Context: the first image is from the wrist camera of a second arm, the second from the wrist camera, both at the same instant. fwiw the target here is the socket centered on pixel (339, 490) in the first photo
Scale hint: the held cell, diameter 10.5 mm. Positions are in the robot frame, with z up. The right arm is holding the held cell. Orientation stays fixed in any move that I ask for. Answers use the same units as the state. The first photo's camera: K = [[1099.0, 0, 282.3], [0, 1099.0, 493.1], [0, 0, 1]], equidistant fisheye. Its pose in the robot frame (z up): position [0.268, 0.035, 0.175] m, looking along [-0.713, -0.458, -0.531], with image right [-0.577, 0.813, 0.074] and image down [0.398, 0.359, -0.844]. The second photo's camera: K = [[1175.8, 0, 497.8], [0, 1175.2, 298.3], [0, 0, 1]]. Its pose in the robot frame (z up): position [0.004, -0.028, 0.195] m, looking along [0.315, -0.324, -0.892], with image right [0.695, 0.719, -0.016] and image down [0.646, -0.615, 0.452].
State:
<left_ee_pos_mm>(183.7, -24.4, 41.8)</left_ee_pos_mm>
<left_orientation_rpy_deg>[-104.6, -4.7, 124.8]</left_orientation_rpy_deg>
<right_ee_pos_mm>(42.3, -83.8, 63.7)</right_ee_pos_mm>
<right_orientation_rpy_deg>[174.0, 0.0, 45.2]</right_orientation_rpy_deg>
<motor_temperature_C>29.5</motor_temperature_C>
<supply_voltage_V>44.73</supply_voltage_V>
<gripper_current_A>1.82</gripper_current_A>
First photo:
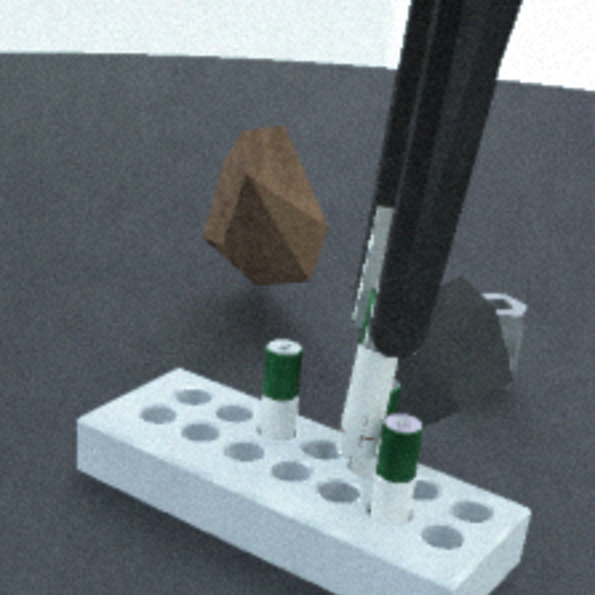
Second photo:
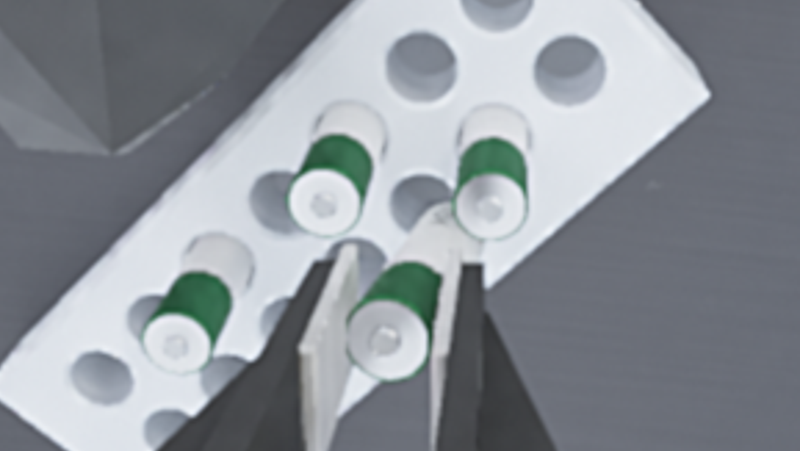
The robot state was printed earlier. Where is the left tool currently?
(183.7, -24.4, 41.8)
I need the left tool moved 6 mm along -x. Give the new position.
(177.7, -24.4, 41.8)
